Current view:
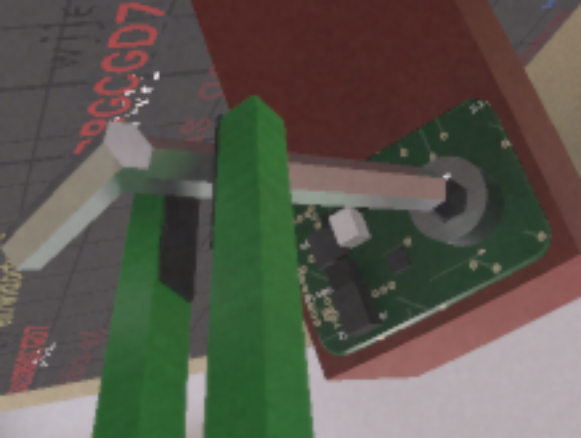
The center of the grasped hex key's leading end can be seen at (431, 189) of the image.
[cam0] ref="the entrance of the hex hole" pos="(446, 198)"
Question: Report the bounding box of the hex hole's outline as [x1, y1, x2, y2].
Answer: [428, 178, 464, 217]
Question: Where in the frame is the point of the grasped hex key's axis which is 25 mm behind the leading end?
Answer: (345, 182)
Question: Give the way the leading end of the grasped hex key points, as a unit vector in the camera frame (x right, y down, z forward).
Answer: [0.72, 0.13, 0.68]
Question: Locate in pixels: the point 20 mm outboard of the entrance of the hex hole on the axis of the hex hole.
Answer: (403, 180)
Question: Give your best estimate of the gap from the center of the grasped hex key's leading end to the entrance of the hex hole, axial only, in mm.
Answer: 6.3
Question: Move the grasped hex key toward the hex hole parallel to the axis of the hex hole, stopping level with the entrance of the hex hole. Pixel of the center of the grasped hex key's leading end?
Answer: (444, 195)
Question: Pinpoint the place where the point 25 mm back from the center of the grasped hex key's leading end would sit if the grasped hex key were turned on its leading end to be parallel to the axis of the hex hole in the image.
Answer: (372, 164)
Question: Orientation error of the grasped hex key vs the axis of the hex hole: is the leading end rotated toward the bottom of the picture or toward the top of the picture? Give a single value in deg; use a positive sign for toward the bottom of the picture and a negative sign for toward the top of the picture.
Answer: -10
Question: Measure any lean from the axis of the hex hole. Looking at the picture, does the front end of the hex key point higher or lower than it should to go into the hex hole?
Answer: higher
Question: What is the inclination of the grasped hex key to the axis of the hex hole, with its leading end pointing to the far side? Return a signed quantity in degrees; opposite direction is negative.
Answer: -9
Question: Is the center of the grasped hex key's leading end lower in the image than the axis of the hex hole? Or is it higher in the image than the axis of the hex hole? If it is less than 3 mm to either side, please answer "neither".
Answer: neither
